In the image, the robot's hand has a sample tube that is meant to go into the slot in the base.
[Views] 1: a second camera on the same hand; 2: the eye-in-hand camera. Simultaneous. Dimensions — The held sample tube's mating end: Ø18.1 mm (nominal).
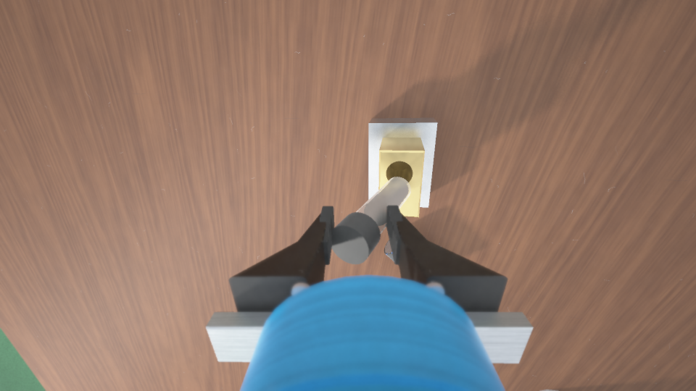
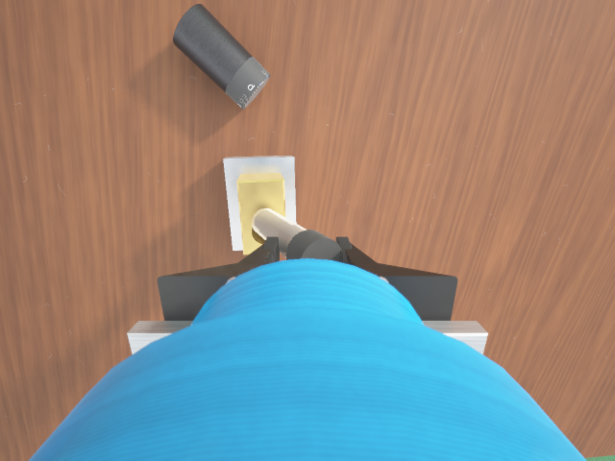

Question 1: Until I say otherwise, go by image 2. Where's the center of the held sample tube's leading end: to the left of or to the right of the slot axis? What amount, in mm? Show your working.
Leading end at (264, 221), slot at (265, 231)
Gap along the axis ≈ 5.2 mm
Pushed straight in, it lands at (264, 219)
Its miss has a component of 0.2 px to the left
Scale that way ≈ 1.46 px/mm
Offset = 0.2 / 1.46 = 0.1 mm
Answer: 0.1 mm left
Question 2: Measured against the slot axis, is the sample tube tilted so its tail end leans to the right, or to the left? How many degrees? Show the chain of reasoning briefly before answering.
Leading end at (264, 221)
50 mm back along its center line: (296, 244)
If it were straight, that would be at (266, 248)
The difference has a component of 30.6 px to the right
At about 1.97 px/mm, that's 30.6 / 1.97 = 15.5 mm
Its tail end leans asin(15.5 / 50) = 18° that way, so its leading end points to the left
Answer: 18 degrees right
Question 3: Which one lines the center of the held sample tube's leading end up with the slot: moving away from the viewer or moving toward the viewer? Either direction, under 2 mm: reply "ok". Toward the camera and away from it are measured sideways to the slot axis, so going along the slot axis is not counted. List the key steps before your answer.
Image 2: leading end at (264, 221), slot at (265, 231)
Image 1: leading end at (398, 188), slot at (399, 173)
Let g be the gap along the axis, d the offset away from image 2's camera, and s the offset to the right in image 2
s ≈ -0.1 mm
In image 2 it looks -7.1 mm out along the axis: 0.31 g + 0.95 d = -7.1
In image 1 it looks 10.4 mm out along the axis: 0.34 g - 0.94 d - 0.03 s = 10.4
Solving: g = 5.2 mm, d = -9.2 mm
Answer: away
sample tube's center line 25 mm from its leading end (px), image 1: (386, 202)
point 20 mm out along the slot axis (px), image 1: (399, 184)
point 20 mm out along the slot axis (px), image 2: (266, 241)
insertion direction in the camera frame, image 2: [-0.16, -0.30, 0.94]
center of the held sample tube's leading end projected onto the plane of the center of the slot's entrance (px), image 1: (398, 185)
